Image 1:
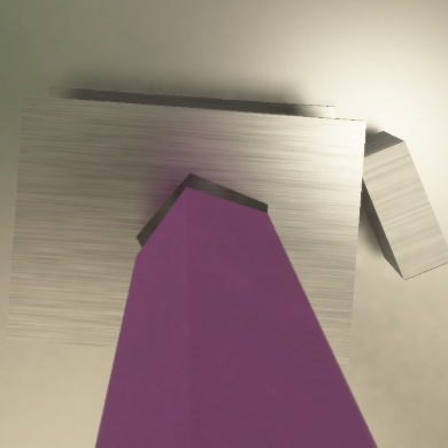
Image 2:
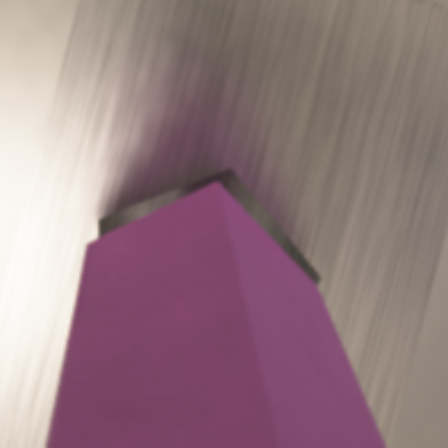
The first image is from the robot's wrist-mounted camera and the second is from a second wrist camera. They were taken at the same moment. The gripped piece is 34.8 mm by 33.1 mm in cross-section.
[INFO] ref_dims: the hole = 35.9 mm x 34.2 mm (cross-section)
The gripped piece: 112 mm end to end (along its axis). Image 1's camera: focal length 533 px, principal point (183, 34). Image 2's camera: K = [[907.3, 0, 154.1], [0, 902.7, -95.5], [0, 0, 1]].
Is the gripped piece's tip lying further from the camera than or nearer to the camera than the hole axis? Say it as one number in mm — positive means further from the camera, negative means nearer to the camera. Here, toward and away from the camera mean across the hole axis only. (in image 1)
1
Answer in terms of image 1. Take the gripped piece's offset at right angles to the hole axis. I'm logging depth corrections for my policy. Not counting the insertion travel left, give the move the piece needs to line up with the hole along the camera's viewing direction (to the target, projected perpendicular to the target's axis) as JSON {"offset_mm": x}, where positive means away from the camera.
{"offset_mm": -1}
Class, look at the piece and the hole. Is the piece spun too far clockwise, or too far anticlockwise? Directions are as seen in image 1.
anticlockwise
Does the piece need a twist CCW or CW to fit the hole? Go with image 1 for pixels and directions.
It needs a 4° twist CW.
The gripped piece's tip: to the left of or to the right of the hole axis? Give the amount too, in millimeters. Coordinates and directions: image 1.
0 mm
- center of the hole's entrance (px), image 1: (207, 242)
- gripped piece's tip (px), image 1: (208, 256)
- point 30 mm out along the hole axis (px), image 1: (213, 299)
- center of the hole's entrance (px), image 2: (200, 285)
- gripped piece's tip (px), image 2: (194, 302)
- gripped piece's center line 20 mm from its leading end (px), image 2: (201, 372)
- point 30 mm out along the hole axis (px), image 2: (212, 388)
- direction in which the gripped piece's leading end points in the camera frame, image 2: [0.00, 0.00, 1.00]
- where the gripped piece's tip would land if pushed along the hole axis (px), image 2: (193, 284)
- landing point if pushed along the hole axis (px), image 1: (207, 246)
